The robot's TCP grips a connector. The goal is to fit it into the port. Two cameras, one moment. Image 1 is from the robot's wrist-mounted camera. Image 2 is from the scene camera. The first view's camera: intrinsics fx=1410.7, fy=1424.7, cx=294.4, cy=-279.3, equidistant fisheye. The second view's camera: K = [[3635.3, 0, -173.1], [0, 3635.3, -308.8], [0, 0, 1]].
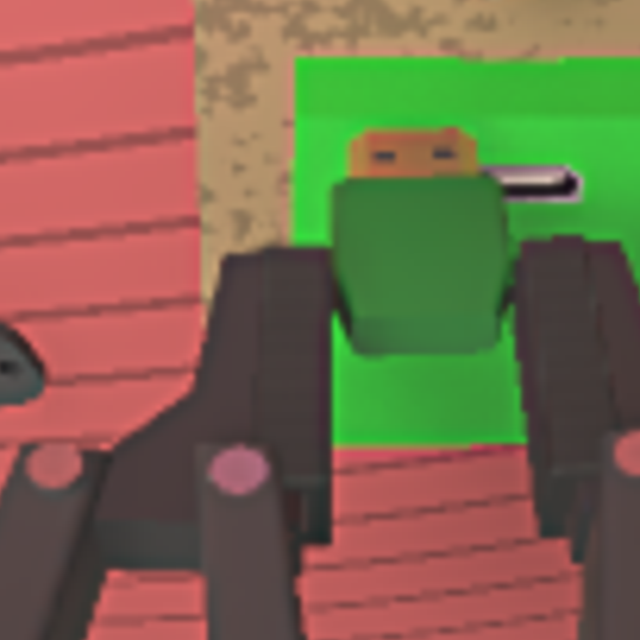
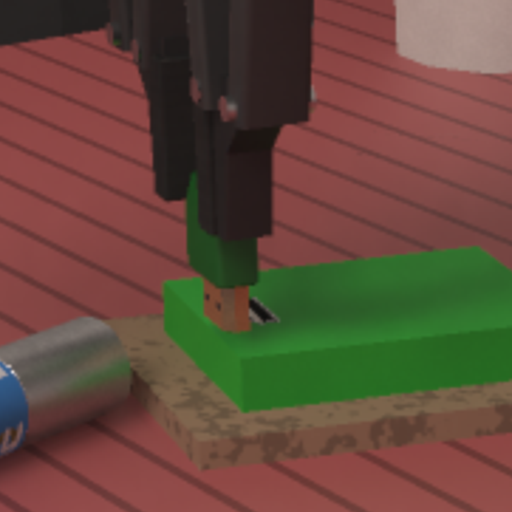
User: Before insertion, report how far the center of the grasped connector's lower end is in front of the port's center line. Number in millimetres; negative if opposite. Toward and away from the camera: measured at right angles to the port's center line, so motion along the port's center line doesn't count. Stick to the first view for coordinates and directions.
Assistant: 11.4

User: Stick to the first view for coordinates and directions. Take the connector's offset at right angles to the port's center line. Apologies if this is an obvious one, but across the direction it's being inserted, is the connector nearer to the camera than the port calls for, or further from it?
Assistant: nearer

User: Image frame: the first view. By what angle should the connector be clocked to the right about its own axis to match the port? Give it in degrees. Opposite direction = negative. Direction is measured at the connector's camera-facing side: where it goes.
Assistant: 3

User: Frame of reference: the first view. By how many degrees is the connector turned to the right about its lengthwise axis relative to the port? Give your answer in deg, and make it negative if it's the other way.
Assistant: -3

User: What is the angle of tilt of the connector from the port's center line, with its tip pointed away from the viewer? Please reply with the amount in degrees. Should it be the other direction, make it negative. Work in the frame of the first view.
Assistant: 0

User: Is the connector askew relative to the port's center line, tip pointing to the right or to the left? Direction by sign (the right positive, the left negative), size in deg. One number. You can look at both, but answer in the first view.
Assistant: 0

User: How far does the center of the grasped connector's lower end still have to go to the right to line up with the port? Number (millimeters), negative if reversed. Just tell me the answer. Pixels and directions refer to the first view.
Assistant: 11.2
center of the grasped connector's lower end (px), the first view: [411, 142]
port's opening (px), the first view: [516, 183]
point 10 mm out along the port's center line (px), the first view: [525, 247]
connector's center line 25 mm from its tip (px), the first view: [424, 319]
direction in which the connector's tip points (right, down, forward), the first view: [0.01, -0.45, 0.89]
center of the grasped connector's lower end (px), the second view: [225, 322]
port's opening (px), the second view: [252, 311]
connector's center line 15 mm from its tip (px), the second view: [221, 243]
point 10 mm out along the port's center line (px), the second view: [250, 259]
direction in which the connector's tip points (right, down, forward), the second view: [0.05, 0.99, 0.13]
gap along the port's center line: 2.8 mm
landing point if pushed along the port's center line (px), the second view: [225, 336]
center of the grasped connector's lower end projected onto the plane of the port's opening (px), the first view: [410, 125]

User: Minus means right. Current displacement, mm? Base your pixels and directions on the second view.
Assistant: 5.1 mm

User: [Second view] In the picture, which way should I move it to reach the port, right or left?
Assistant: right
